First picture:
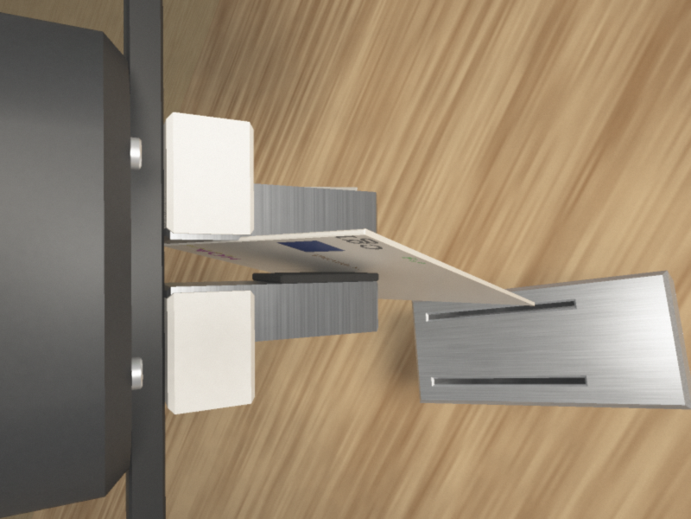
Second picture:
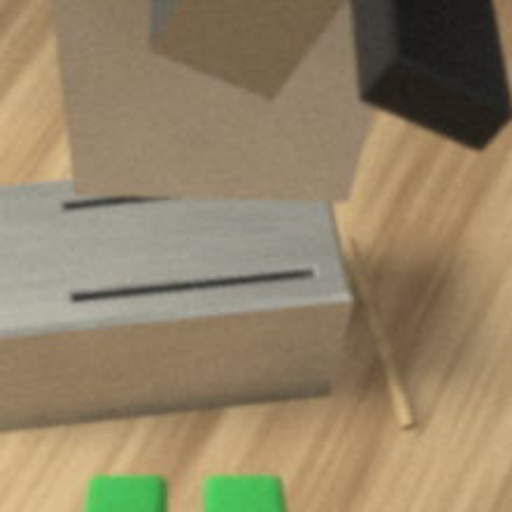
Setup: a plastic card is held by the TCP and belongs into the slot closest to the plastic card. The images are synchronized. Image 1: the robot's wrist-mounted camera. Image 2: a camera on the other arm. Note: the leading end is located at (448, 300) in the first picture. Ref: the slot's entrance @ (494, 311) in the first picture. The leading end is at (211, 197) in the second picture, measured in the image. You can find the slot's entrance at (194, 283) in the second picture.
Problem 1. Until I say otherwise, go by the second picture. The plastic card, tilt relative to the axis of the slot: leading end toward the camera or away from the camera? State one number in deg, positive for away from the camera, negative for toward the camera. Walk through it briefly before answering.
Leading end at (211, 197)
30 mm back along its center line: (218, 102)
If it were straight, that would be at (215, 90)
The difference has a component of 11.9 px toward the camera
At about 4.44 px/mm, that's 11.9 / 4.44 = 2.7 mm
Its rear end leans asin(2.7 / 30) = 5° that way, so its leading end points away from the camera
Answer: 5
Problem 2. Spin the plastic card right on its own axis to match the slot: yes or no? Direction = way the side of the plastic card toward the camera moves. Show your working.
Across its leading end, its midline runs from (82, 194) to (340, 201)
Matched to the slot, that would run from (82, 210) to (339, 185)
So it's rolled about 8° left
Answer: Yes
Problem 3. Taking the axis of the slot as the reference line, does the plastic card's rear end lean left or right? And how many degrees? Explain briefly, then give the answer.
Leading end at (211, 197)
30 mm back along its center line: (218, 102)
If it were straight, that would be at (215, 90)
The difference has a component of 3.8 px right
At about 5.75 px/mm, that's 3.8 / 5.75 = 0.7 mm
Its rear end leans asin(0.7 / 30) = 1° that way, so its leading end points left
Answer: 1 degree right
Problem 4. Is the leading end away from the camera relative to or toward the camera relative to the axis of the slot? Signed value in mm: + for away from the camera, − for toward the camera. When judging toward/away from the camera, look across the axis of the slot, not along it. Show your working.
The second picture: leading end at (211, 197), slot at (194, 283)
The first picture: leading end at (448, 300), slot at (494, 311)
Let g be the gap along the axis, d the offset away from the second picture's camera, and s the offset to the right in the second picture
s ≈ 3.2 mm
In the second picture it looks 16.9 mm out along the axis: 0.55 g + 0.83 d - 0.01 s = 16.9
In the first picture it looks -2.4 mm across the axis (down is positive): 1.0 d = -2.4
Solving: g = 34.4 mm, d = -2.4 mm
Answer: -2.4
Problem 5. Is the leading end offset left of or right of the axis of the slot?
Right
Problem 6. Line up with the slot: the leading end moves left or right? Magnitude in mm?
3.2 mm left
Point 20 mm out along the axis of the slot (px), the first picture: (474, 309)
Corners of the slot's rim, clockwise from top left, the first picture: (427, 314), (572, 300), (573, 307), (428, 319)
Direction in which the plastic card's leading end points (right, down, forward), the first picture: [0.60, 0.20, 0.77]
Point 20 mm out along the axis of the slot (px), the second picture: (195, 230)
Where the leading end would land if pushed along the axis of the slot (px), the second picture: (208, 292)
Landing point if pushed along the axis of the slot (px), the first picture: (486, 304)
